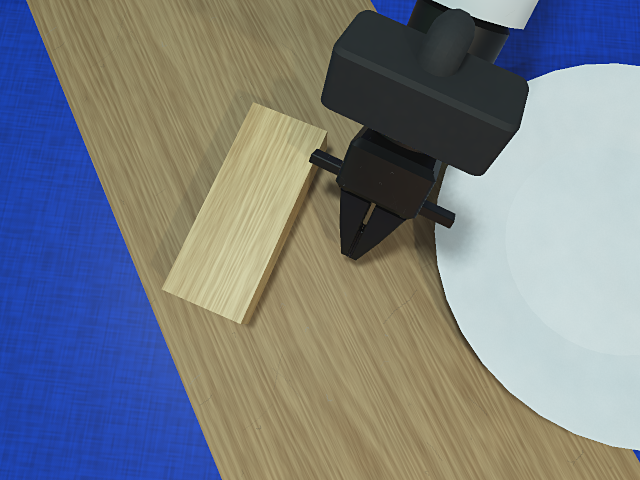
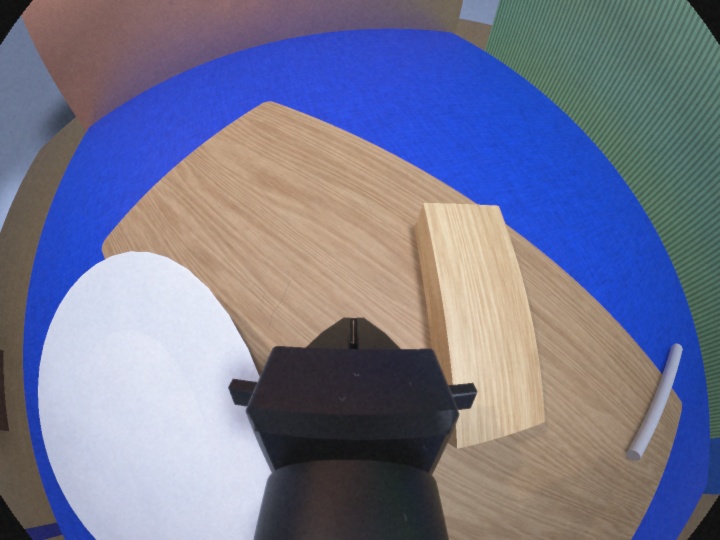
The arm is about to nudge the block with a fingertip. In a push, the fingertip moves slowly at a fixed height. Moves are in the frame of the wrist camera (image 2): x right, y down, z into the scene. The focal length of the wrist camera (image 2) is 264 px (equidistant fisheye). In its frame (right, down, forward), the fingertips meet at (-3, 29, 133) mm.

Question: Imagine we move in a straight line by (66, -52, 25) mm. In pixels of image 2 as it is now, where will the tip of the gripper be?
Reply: (460, 233)

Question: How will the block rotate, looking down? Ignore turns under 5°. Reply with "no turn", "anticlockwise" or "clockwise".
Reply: clockwise

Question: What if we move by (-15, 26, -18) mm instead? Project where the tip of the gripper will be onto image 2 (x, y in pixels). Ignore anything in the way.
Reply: (320, 385)

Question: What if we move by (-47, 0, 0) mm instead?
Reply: (266, 323)

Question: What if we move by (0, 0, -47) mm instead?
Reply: (352, 354)
